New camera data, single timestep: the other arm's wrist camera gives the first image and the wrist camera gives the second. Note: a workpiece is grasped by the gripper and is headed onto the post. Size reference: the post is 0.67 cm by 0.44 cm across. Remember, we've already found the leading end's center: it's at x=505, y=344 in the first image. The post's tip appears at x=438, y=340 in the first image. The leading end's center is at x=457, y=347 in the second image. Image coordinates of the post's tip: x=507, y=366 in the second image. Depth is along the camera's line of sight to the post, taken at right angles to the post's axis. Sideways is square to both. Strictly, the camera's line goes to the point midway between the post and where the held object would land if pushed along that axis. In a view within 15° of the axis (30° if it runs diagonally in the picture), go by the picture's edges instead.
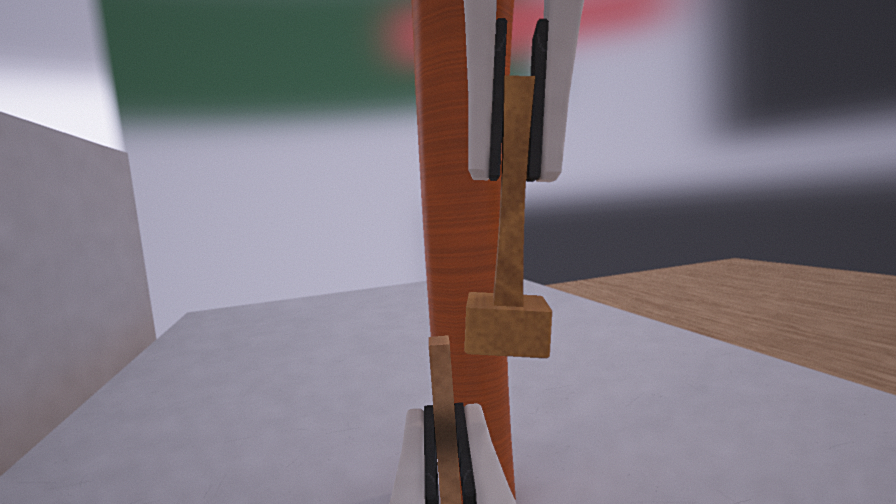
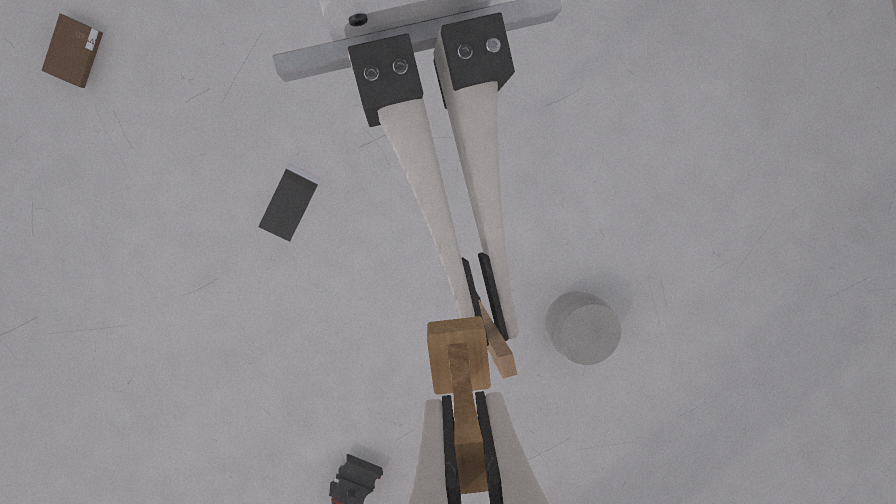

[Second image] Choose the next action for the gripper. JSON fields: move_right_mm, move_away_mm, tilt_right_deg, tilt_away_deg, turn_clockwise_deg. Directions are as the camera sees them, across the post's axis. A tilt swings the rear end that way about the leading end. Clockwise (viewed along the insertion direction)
{"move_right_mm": 10.5, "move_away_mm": 12.6, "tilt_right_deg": 6, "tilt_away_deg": 0, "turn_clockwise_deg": -6}

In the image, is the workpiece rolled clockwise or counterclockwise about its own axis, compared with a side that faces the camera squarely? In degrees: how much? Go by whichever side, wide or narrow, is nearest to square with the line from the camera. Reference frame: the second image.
0.0°
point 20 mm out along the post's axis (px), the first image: x=431, y=247
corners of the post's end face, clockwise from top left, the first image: x=428, y=337, x=448, y=335, x=449, y=344, x=428, y=345
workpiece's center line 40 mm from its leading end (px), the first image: x=515, y=134
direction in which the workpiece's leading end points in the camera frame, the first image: [-0.04, 1.00, 0.09]
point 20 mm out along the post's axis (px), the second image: x=527, y=401
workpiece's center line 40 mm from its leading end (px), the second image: x=468, y=437
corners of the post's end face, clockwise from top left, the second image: x=498, y=357, x=513, y=353, x=517, y=374, x=502, y=378
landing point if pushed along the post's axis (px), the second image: x=456, y=346
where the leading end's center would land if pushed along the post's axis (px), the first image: x=505, y=350
